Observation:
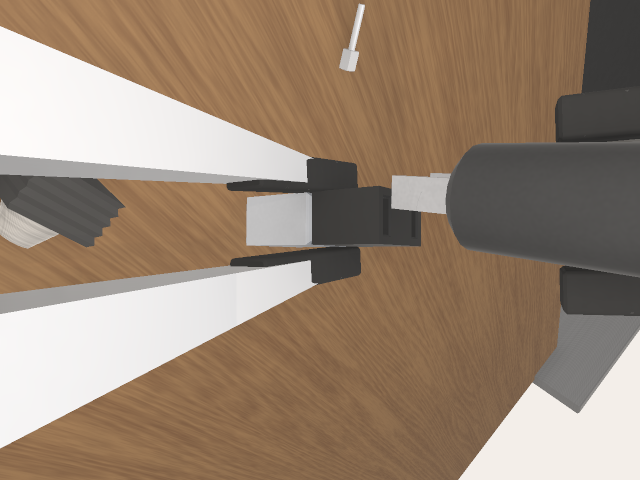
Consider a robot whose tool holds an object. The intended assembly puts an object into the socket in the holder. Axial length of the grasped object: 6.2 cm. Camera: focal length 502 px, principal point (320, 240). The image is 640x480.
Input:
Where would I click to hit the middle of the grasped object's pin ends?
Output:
(412, 189)
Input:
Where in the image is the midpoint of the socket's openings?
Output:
(401, 218)
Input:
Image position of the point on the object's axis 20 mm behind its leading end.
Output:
(506, 196)
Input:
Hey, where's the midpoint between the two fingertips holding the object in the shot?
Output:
(559, 206)
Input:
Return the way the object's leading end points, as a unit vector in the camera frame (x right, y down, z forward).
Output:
[-0.69, -0.13, 0.72]
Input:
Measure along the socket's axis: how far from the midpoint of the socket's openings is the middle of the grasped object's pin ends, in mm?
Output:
3.7 mm
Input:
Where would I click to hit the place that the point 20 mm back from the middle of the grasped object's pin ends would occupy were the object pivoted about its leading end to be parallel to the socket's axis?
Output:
(515, 181)
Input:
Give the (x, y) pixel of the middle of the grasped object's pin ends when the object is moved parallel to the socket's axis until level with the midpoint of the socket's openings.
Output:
(395, 191)
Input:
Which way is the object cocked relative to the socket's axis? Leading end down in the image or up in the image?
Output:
Up
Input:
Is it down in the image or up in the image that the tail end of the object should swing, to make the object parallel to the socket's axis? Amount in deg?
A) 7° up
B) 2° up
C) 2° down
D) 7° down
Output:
A
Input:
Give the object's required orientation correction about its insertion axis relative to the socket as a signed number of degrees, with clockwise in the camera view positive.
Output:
10°
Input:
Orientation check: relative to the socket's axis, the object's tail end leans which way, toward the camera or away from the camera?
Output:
Toward
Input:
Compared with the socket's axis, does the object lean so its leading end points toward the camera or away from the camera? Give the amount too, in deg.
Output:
11° away
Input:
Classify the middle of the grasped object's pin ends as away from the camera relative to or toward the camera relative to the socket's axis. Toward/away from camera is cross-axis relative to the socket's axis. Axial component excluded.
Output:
Toward
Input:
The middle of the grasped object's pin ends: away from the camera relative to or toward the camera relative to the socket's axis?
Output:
Toward
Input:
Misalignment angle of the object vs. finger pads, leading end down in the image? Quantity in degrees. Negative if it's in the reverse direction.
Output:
-8
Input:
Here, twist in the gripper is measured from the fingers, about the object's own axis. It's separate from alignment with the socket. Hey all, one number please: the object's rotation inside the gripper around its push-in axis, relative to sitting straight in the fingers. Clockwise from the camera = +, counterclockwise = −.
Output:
-4°
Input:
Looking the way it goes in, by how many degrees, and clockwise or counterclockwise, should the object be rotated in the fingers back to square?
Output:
It should be rotated 4° clockwise back to square.
